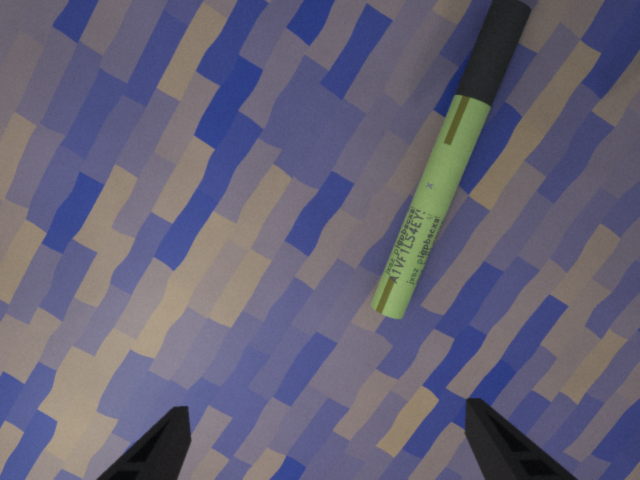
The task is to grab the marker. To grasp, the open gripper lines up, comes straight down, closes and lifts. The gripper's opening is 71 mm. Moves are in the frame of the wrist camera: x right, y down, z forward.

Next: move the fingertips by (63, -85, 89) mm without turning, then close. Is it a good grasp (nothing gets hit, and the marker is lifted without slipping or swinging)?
Yes
